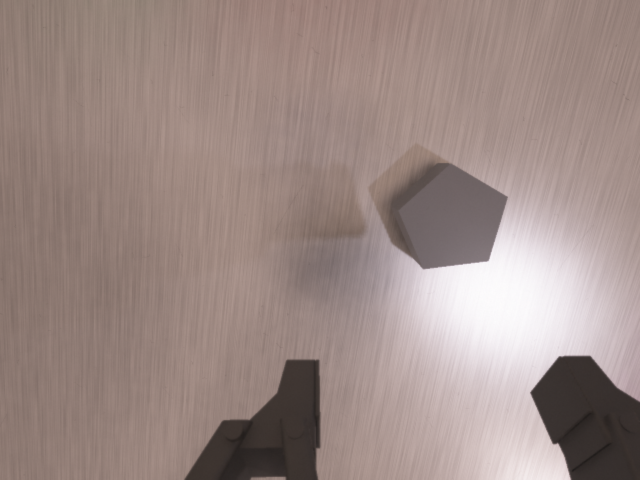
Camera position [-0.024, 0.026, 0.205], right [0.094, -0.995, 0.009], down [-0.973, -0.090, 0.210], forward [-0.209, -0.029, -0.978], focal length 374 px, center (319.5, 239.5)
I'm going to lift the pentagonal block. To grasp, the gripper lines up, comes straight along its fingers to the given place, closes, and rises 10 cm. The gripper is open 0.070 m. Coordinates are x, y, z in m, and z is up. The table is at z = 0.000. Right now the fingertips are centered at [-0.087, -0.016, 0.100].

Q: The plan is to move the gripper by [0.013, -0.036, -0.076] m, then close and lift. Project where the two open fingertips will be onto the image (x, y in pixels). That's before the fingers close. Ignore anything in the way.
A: [390, 275] and [528, 273]

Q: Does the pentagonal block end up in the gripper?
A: No

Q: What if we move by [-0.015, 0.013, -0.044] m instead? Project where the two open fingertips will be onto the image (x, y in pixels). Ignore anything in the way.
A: [285, 350] and [446, 347]

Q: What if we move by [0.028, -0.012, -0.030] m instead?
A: [358, 268] and [543, 265]

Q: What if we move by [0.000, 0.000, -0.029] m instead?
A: [318, 335] and [498, 333]

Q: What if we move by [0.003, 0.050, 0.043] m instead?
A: [65, 471] and [424, 465]

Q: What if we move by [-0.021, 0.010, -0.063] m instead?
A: [294, 341] and [437, 339]

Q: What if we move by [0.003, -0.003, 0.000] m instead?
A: [330, 371] and [554, 368]

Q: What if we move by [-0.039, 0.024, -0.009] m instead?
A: [241, 457] and [437, 454]
